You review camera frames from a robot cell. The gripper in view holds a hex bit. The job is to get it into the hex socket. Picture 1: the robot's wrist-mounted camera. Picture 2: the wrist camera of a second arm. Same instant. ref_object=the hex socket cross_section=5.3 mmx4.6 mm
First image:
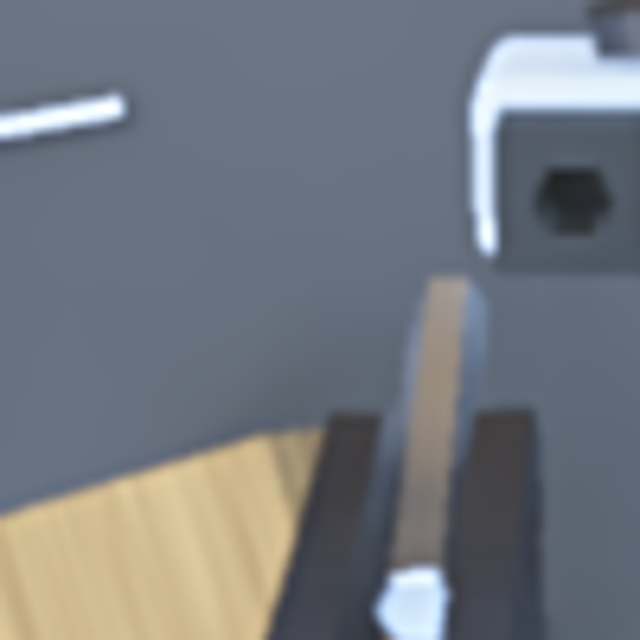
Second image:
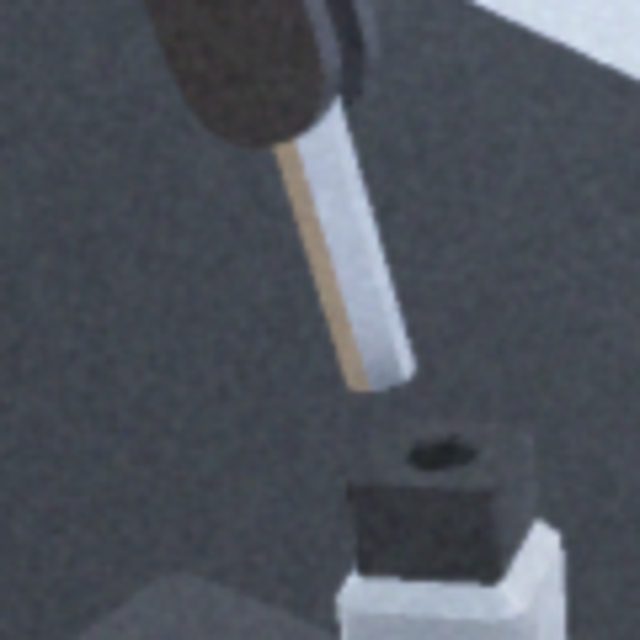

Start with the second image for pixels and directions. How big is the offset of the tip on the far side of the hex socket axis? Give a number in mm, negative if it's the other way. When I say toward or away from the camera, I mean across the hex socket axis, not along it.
10

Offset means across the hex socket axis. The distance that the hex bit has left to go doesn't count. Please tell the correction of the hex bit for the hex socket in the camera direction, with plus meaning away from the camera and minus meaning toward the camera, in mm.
-10 mm

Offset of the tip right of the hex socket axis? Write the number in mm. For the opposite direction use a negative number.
-3

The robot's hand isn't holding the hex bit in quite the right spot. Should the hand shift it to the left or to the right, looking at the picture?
It should shift it to the right.

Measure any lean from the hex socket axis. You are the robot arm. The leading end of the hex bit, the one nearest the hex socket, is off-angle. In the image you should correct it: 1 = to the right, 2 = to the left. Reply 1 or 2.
2

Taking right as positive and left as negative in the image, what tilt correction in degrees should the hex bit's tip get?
-9°
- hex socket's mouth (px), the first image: [573, 203]
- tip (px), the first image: [451, 305]
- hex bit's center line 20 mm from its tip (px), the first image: [433, 471]
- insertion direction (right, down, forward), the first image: [-0.02, -0.38, 0.92]
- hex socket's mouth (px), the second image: [440, 452]
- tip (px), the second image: [383, 382]
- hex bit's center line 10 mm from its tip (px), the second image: [341, 240]
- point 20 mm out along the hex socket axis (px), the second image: [409, 133]
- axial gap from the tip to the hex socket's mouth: 1 mm
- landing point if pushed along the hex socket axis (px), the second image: [385, 402]
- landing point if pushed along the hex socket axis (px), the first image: [453, 298]

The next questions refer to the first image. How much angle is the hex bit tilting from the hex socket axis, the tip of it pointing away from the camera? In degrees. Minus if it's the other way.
-9

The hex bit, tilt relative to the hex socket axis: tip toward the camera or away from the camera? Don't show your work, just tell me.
toward

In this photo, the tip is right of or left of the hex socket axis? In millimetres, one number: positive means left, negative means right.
6

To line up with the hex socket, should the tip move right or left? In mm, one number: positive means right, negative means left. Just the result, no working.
6
